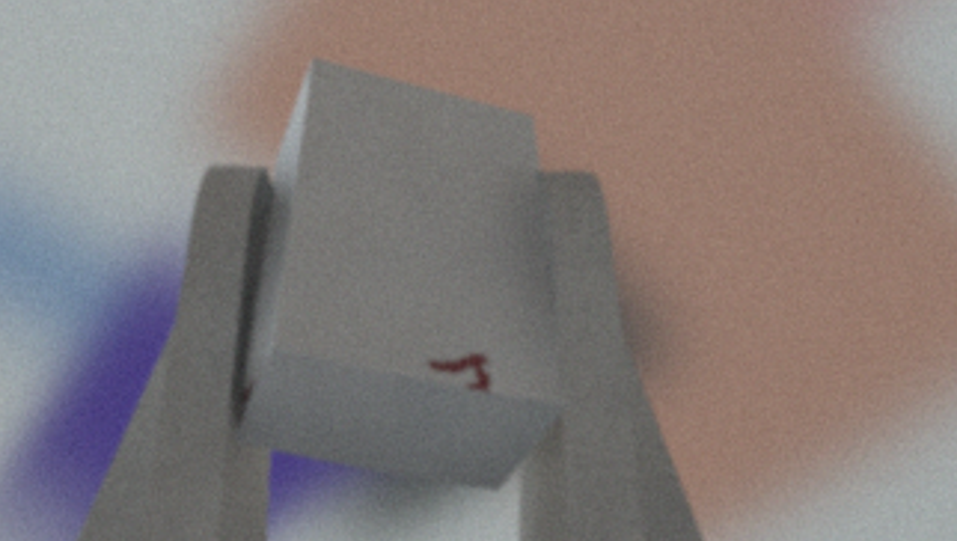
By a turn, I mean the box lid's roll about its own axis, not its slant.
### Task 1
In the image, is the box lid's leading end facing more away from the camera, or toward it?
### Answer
away
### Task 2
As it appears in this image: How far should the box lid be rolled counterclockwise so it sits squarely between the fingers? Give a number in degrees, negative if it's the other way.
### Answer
+18
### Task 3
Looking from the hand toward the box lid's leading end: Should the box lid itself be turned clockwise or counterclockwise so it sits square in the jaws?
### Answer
counterclockwise
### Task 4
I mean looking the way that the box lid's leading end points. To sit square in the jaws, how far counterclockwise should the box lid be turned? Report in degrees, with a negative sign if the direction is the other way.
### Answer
+18
